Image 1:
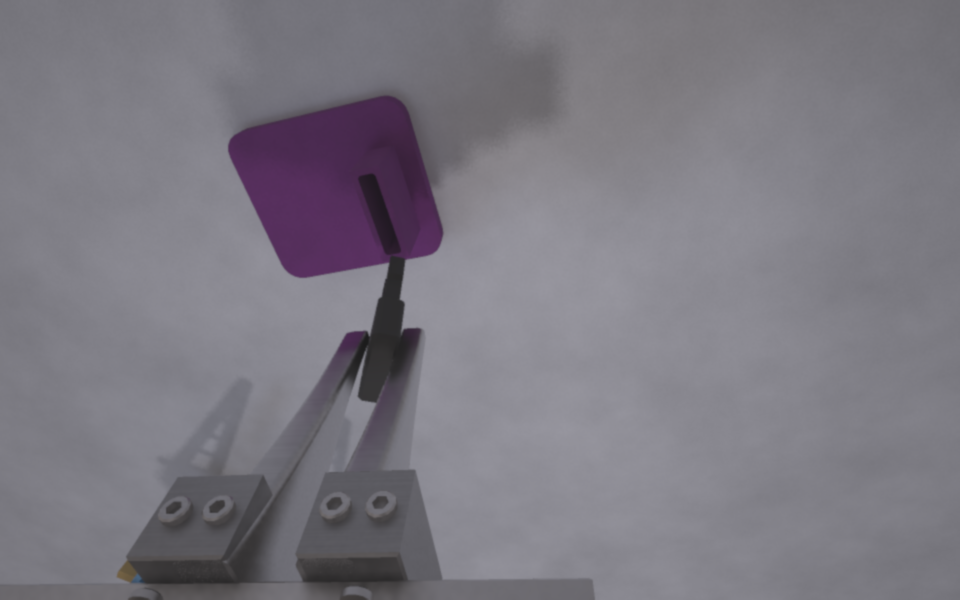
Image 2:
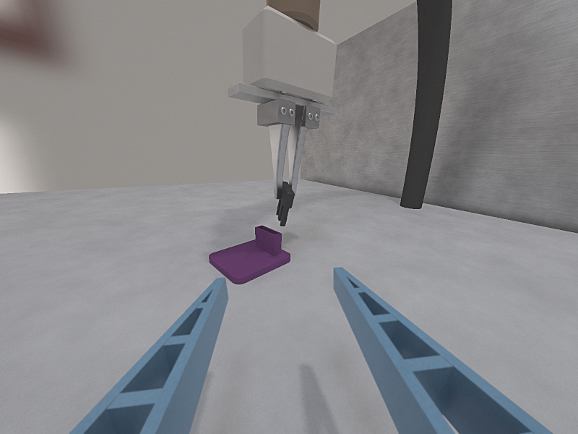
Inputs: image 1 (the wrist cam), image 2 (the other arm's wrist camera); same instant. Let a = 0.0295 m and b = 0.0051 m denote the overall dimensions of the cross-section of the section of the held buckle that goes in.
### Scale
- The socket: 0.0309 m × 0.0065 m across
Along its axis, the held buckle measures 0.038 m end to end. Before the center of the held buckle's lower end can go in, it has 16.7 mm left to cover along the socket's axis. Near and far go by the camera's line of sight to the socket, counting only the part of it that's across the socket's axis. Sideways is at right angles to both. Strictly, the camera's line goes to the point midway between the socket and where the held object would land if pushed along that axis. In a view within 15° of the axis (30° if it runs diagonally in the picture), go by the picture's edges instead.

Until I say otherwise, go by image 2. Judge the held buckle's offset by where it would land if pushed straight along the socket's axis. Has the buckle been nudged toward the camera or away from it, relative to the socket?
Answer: Toward it

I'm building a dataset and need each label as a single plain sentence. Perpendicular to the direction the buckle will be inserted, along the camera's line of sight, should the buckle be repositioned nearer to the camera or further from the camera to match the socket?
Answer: It should be repositioned further from the camera.

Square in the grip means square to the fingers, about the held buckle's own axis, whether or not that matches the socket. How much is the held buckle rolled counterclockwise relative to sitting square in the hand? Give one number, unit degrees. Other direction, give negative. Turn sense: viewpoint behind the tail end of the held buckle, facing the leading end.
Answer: -23

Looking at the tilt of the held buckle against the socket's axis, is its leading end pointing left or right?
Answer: left

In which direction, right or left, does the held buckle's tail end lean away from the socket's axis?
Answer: right

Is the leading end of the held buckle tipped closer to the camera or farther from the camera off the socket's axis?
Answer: farther

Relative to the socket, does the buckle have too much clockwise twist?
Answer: Yes.

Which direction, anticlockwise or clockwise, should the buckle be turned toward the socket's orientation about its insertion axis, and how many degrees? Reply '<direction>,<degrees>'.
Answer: anticlockwise,30

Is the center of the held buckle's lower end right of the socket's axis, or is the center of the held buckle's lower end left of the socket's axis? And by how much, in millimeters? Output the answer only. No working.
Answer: right, 13.7 mm

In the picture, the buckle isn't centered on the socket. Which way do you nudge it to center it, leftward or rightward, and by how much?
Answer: Leftward, 13.7 mm

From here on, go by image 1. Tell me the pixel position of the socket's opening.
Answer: x=380, y=216

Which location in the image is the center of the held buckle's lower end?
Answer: x=391, y=284

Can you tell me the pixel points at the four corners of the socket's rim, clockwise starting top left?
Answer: x=356, y=176, x=374, y=172, x=402, y=252, x=385, y=255

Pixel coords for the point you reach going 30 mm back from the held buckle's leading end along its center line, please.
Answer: x=380, y=352

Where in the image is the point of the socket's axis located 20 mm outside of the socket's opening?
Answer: x=365, y=240

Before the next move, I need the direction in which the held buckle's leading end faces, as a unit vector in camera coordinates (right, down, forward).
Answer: [-0.01, -0.71, 0.71]

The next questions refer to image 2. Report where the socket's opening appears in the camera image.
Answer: x=267, y=230

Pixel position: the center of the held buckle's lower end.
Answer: x=280, y=219

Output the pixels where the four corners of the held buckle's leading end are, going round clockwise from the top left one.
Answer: x=275, y=214, x=280, y=214, x=285, y=226, x=280, y=226

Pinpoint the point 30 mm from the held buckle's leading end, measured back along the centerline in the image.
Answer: x=286, y=193

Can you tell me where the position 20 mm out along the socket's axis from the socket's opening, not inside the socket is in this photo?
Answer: x=267, y=213

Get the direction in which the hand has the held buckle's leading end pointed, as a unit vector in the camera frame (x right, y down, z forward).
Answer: [-0.21, 0.88, 0.43]

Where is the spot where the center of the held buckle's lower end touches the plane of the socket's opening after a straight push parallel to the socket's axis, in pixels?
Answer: x=280, y=234

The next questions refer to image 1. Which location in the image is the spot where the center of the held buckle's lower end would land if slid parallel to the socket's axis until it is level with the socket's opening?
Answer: x=401, y=262

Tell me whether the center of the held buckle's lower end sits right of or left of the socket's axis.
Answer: right

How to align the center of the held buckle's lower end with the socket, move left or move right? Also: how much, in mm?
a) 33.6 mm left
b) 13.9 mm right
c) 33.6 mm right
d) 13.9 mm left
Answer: d
